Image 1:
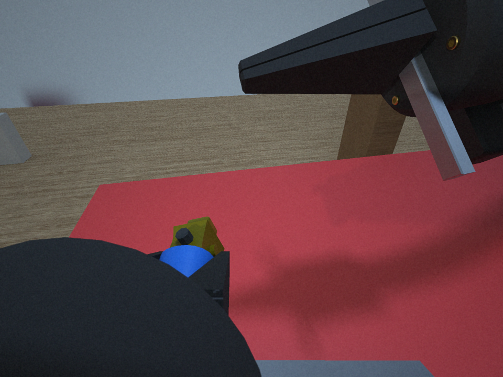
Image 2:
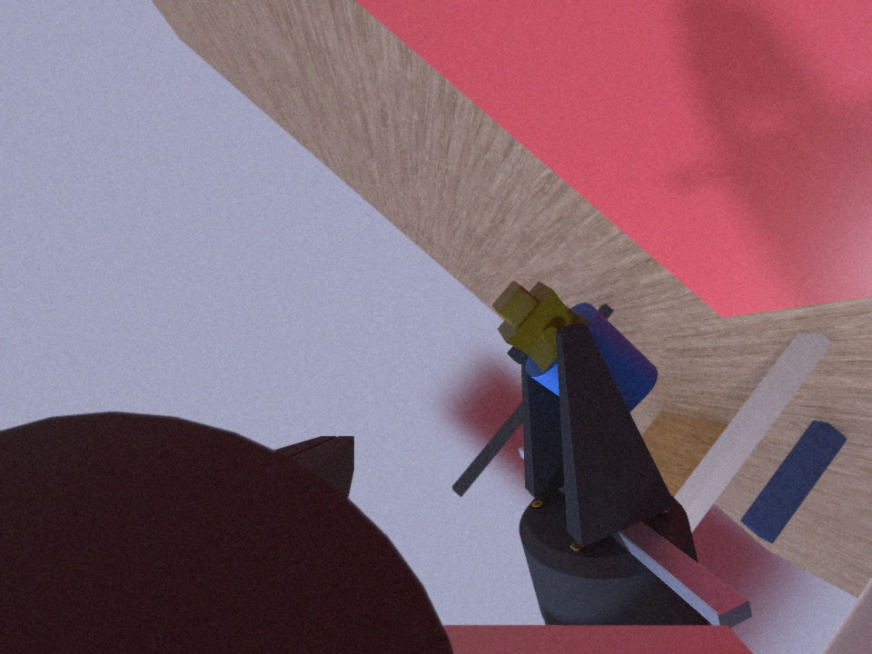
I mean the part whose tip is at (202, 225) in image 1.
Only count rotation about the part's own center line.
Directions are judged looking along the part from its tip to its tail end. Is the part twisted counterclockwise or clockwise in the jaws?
Clockwise
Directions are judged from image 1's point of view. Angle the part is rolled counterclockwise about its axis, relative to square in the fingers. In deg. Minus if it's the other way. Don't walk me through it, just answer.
16
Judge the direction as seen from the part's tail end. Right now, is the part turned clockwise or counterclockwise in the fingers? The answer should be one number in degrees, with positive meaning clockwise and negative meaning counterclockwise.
-16
